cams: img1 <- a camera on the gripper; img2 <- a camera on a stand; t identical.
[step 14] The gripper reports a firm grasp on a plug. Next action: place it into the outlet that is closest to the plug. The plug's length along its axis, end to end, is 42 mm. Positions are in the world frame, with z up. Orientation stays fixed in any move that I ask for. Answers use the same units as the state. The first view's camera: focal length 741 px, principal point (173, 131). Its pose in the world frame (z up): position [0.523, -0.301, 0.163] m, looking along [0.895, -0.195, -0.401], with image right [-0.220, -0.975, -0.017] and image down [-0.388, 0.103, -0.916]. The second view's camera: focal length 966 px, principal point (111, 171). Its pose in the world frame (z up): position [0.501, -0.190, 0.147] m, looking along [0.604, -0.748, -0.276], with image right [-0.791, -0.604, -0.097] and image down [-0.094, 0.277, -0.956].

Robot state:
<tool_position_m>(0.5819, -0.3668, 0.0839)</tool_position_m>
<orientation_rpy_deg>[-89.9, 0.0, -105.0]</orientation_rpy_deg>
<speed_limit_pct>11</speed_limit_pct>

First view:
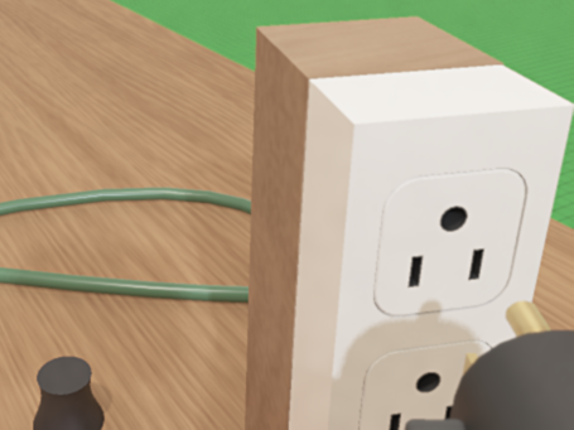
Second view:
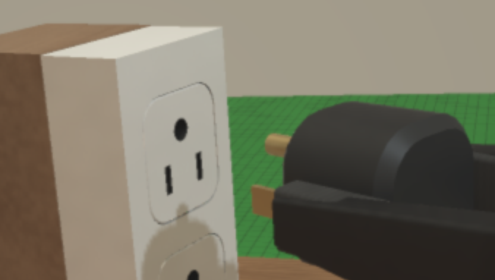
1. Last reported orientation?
[-89.9, 0.0, -105.0]
